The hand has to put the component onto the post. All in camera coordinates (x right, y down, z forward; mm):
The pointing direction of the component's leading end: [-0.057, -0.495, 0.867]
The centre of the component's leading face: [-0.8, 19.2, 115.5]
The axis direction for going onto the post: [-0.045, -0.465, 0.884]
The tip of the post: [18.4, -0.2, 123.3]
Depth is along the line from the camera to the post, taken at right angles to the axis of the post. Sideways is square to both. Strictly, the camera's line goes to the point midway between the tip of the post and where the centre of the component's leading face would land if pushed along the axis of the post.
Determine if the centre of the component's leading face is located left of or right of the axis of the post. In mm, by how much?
22.2 mm left

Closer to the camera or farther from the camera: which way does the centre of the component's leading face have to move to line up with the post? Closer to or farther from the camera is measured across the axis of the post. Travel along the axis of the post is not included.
Closer

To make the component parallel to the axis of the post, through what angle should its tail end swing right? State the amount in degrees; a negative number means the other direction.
0
